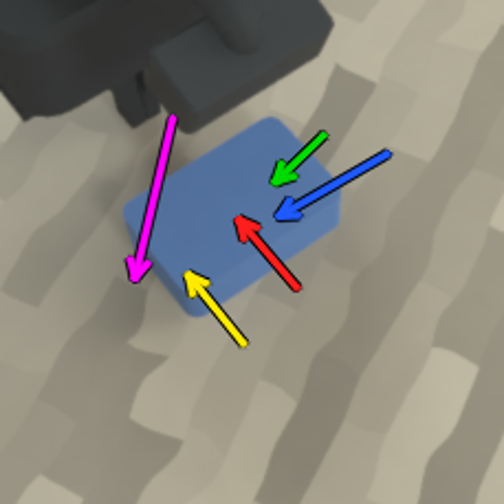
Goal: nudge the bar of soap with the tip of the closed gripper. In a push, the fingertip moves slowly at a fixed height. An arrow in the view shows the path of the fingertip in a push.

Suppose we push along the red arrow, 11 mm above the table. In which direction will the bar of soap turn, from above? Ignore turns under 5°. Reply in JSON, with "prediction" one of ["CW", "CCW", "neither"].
{"prediction": "neither"}
